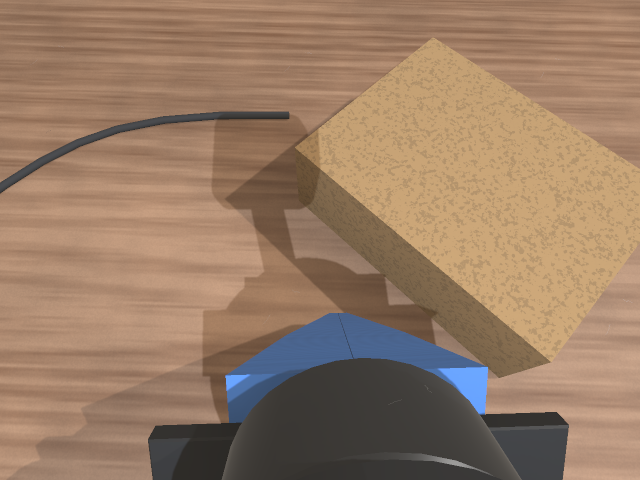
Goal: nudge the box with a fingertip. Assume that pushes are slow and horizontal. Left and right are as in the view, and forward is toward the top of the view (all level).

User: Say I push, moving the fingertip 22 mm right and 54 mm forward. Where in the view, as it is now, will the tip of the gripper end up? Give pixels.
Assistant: [381, 219]

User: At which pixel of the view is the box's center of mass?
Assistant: [464, 197]

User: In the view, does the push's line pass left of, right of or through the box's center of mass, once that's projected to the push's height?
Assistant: Left of it

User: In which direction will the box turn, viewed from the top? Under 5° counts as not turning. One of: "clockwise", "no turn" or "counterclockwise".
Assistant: clockwise

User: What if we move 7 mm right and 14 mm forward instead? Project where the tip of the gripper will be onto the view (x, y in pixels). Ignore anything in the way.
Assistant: [352, 298]
